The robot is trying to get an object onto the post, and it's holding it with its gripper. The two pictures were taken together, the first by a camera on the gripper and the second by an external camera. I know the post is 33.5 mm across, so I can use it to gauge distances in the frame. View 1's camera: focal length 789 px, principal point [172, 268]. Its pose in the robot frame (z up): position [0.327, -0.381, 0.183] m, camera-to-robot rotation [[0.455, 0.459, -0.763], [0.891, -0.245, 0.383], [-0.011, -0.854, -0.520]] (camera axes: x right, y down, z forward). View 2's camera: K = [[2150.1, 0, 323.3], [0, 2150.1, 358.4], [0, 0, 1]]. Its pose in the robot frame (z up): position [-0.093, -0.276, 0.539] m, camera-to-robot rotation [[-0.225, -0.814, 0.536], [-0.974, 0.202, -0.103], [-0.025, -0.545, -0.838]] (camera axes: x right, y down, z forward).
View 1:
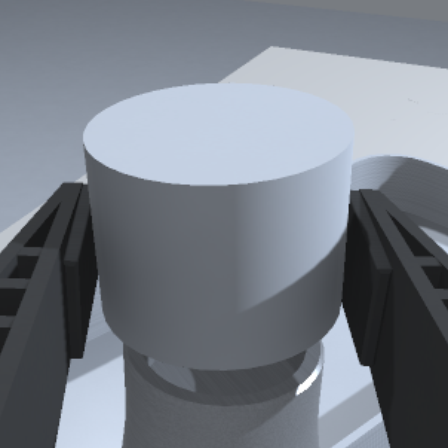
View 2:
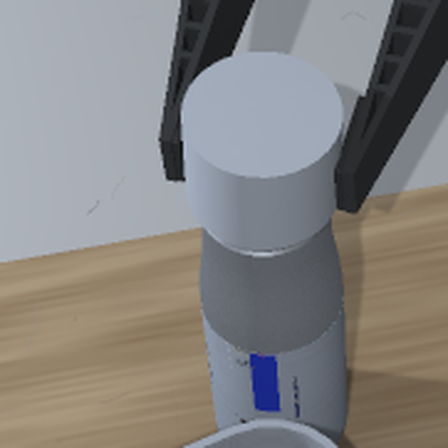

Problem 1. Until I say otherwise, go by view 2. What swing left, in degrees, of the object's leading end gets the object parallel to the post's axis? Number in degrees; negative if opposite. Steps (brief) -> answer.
Leading end at [263, 187]
20 mm back along its center line: [262, 137]
If it were straight, that would be at [259, 137]
The difference has a component of 3.0 px right
At about 4.12 px/mm, that's 3.0 / 4.12 = 0.7 mm
Its rear end leans asin(0.7 / 20) = 2° that way, so its leading end points left
So: -2
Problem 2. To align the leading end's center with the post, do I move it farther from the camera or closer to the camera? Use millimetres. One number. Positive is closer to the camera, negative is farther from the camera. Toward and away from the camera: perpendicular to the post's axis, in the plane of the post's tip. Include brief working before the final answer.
View 2: leading end at [263, 187], post at [264, 201]
View 1: leading end at [220, 296], post at [223, 341]
Let g be the gap along the axis, d the offset away from view 2's camera, and s the offset to the right in view 2
s ≈ 0.0 mm
In view 2 it looks 3.4 mm out along the axis: 0.61 g + 0.79 d = 3.4
In view 1 it looks 7.3 mm out along the axis: 0.8 g - 0.55 d - 0.23 s = 7.3
Solving: g = 7.9 mm, d = -1.8 mm
So: -1.8
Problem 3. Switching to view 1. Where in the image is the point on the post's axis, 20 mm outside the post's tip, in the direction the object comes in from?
[226, 236]
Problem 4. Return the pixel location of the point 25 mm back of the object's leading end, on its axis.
[217, 154]
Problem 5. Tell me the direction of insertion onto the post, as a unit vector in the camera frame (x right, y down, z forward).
[0.01, 0.85, 0.52]
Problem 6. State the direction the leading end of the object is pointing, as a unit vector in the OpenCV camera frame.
[0.05, 0.85, 0.52]
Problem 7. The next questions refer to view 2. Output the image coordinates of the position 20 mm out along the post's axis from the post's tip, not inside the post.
[260, 151]
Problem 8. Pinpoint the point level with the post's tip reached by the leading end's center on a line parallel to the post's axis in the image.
[265, 206]
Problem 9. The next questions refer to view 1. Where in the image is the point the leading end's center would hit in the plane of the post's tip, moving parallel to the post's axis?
[219, 335]
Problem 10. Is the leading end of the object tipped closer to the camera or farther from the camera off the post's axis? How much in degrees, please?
0°
